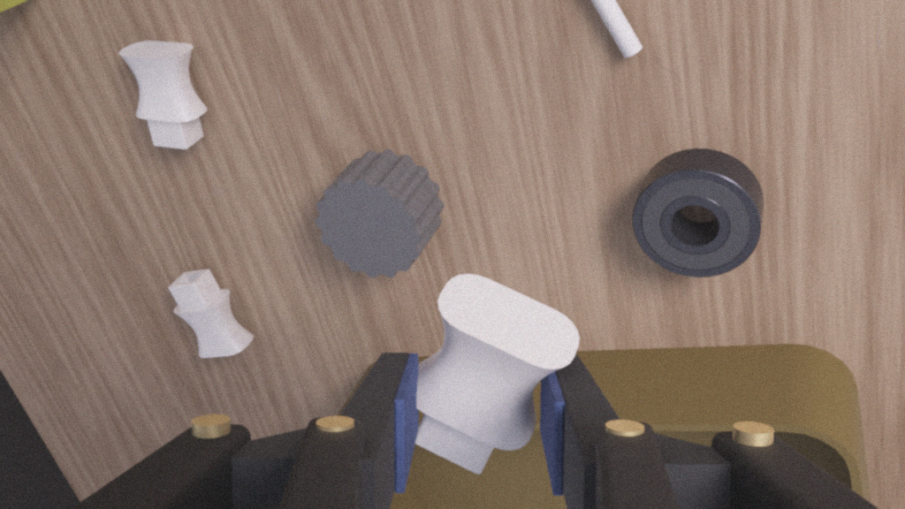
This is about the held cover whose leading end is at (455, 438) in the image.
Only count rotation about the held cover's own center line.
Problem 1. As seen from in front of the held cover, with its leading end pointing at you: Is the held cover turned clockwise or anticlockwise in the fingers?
anticlockwise
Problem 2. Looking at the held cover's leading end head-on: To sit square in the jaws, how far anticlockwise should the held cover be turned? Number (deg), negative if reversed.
-19
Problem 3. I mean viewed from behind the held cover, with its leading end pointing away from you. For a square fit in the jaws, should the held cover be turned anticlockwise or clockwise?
anticlockwise
